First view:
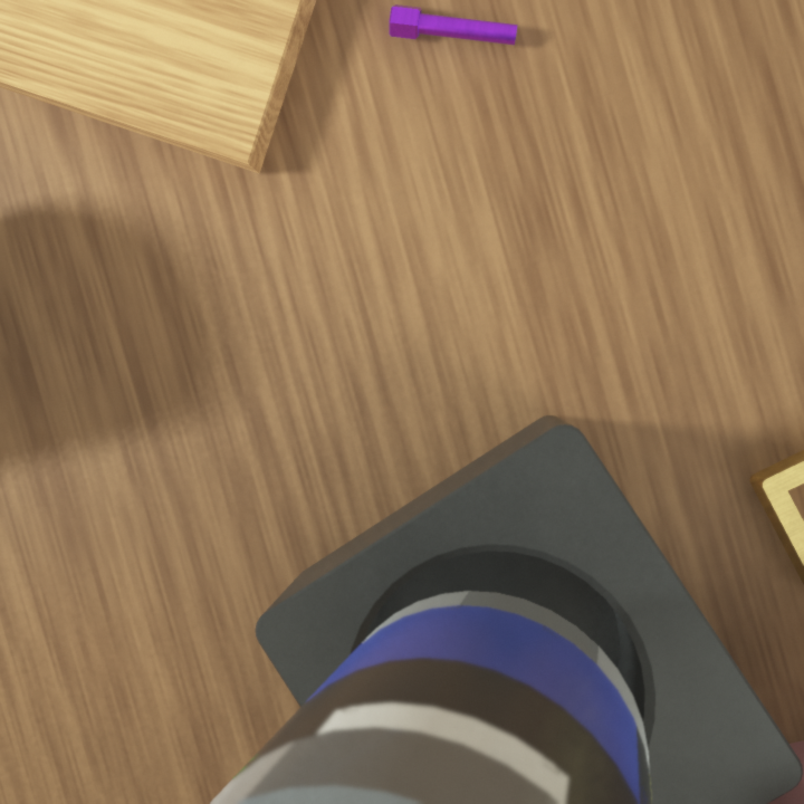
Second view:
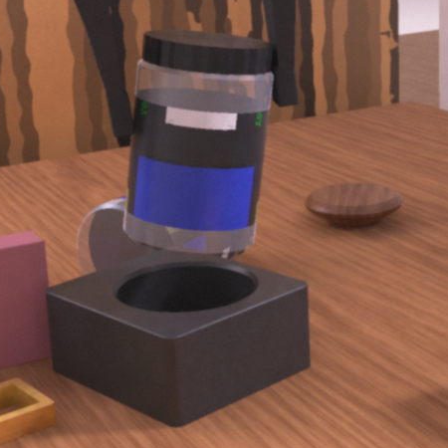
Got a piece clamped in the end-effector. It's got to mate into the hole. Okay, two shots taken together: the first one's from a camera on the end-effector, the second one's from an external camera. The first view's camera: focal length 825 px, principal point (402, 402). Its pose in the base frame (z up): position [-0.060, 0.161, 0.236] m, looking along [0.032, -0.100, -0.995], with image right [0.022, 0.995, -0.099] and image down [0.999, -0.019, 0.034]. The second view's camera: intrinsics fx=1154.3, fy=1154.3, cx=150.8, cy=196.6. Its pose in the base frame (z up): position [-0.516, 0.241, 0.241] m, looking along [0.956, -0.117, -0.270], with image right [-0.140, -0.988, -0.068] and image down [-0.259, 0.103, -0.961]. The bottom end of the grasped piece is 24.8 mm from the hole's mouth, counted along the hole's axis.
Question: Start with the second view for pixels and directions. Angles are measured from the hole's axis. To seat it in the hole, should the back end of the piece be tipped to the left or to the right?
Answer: left
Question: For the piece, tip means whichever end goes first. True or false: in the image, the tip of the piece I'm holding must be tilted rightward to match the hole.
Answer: True
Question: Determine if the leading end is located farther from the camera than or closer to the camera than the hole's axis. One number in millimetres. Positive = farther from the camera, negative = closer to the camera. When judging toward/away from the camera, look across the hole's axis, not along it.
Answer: +0.3
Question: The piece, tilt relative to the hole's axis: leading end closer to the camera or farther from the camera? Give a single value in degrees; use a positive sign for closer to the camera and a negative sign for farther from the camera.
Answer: +1
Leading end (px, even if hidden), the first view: (485, 743)
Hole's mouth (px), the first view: (497, 697)
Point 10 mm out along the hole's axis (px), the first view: (498, 714)
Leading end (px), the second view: (188, 237)
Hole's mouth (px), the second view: (185, 285)
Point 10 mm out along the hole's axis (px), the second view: (184, 266)
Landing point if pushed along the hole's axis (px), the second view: (191, 284)
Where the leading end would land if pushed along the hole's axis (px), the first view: (485, 696)
